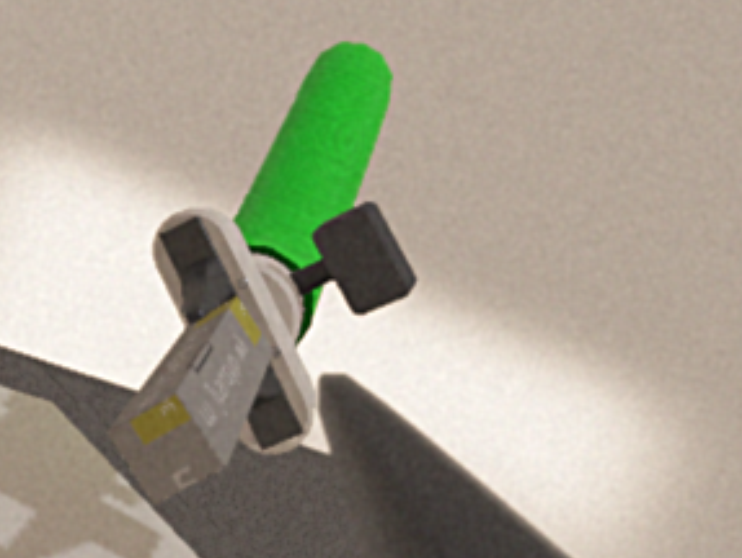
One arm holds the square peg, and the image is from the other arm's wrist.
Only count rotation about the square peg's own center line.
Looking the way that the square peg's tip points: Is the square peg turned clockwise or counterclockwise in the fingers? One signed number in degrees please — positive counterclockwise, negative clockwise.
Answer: -7
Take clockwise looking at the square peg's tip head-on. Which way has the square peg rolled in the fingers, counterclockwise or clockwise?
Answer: Counterclockwise
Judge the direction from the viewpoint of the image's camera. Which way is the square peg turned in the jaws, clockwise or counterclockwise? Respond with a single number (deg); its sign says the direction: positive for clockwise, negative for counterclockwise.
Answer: -7
